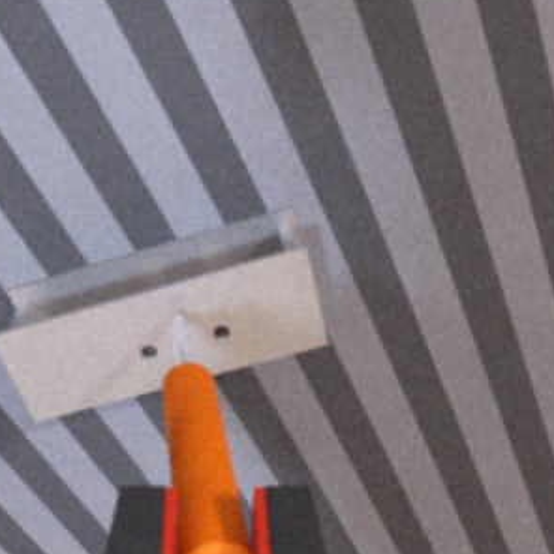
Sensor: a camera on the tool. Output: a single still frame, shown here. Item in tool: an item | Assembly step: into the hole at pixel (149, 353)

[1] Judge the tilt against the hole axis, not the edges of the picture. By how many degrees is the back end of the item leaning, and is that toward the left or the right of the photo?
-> 3°, toward the right.
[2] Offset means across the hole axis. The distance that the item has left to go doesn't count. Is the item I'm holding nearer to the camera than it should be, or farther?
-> It's nearer than it should be.
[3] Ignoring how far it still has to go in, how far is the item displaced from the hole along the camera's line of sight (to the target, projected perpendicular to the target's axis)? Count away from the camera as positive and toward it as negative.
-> -12.1 mm
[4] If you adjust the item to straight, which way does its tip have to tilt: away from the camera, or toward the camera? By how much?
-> Toward the camera, 6 degrees
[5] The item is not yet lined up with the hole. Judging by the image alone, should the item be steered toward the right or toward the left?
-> Toward the left
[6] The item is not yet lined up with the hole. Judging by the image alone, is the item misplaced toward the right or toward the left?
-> Toward the right
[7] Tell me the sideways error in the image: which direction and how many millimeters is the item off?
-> Right, 7.1 mm
